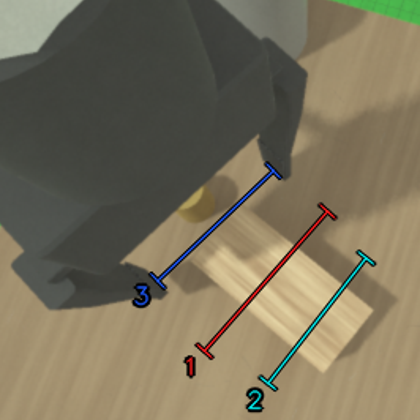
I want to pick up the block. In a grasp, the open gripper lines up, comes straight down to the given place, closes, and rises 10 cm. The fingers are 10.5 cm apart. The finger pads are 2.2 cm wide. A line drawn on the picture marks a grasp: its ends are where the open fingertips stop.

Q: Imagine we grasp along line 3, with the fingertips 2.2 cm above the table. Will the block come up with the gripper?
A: No.
